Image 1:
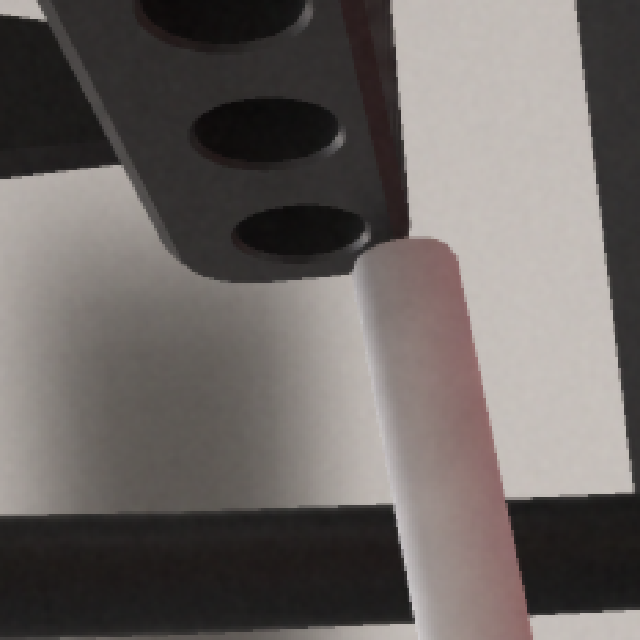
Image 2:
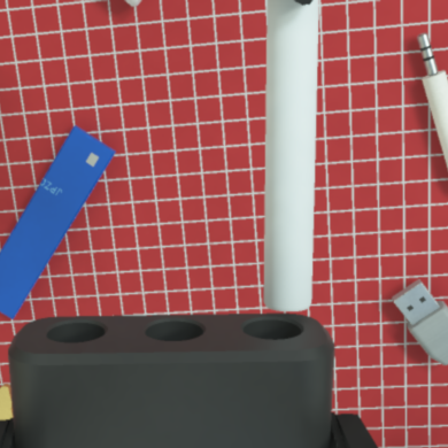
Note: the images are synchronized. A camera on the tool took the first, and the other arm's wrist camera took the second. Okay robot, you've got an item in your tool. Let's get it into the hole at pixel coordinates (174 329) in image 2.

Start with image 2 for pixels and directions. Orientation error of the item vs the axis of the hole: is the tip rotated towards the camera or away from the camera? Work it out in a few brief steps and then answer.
If it were straight, the item would be seen about 70° from end-on
It's seen about 75° from end-on
Its tail end leans 75 - 70 = 5° away from the camera, so its tip points towards the camera
Final answer: towards

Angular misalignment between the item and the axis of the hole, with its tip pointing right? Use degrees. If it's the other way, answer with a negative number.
0

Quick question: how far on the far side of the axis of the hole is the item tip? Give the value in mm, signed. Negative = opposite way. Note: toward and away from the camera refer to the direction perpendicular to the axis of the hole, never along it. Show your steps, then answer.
Image 2: tip at [287, 306], hole at [174, 329]
Image 1: tip at [403, 258], hole at [267, 135]
Let g be the gap along the axis, d the offset away from image 2's camera, and s the offset to the right in image 2
s ≈ 24.1 mm
In image 2 it looks 4.7 mm out along the axis: 0.93 g + 0.37 d - 0.03 s = 4.7
In image 1 it looks 12.2 mm across the axis (right is positive): 1.0 d + 0.04 s = 12.2
Solving: g = 1.4 mm, d = 11.2 mm
Final answer: 11.2

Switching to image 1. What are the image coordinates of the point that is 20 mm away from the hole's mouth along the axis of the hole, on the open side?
[282, 356]

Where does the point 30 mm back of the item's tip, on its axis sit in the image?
[458, 550]

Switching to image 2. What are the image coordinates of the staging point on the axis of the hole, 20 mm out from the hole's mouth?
[173, 236]

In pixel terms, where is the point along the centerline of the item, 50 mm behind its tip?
[291, 70]

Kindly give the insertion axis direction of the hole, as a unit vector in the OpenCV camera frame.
[0.01, 0.95, 0.31]

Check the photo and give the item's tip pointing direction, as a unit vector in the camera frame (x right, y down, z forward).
[0.01, 0.98, 0.21]

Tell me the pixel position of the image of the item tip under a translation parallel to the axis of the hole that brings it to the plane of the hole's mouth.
[287, 312]

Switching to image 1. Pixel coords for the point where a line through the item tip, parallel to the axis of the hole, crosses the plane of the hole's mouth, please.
[401, 245]

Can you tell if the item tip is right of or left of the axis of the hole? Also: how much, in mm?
right, 11.3 mm

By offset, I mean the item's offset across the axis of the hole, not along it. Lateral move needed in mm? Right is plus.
-11.3 mm

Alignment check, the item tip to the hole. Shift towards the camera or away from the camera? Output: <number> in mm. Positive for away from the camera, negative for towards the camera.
-24.0

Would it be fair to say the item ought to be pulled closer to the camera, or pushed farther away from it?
pulled
